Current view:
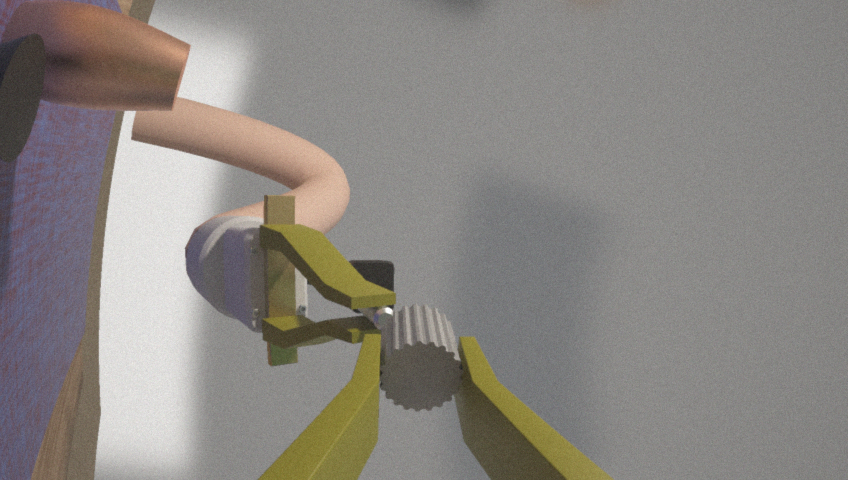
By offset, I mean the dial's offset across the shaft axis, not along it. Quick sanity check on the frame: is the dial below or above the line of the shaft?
Above
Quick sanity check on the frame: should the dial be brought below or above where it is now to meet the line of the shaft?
Below
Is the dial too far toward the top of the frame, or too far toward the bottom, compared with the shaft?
Too far toward the top
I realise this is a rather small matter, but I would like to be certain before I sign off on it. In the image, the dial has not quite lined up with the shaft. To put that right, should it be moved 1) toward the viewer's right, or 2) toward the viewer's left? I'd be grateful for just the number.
2
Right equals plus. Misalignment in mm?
1.7 mm
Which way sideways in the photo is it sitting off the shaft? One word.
right
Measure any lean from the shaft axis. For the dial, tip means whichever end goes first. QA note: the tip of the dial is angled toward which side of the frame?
Right
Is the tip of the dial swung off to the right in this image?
Yes.
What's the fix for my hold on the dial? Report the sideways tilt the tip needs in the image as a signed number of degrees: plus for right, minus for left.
-16°
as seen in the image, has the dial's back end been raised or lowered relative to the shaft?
it's been lowered.
